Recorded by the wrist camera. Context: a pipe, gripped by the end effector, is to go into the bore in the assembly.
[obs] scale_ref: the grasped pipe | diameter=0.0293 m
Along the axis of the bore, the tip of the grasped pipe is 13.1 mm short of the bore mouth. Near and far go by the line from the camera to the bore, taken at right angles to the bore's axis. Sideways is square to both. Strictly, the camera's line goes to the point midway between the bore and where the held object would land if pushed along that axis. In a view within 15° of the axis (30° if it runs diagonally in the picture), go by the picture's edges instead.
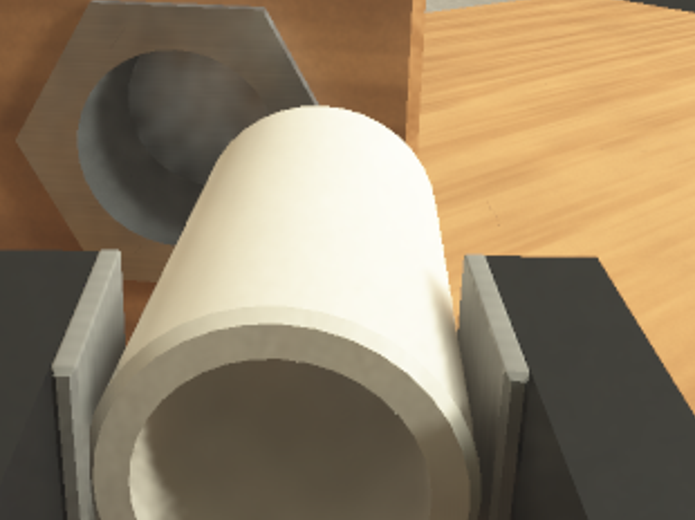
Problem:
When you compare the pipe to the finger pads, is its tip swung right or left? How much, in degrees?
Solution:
right, 4.8°

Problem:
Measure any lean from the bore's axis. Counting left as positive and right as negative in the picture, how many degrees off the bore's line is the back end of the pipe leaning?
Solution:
-2.5°

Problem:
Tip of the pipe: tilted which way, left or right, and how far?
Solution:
2.5° to the left
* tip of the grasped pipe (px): (318, 217)
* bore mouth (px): (177, 150)
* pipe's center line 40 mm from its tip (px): (289, 419)
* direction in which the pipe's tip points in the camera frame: [0.08, -0.24, 0.97]
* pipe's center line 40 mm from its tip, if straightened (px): (266, 417)
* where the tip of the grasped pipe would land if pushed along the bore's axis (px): (328, 178)
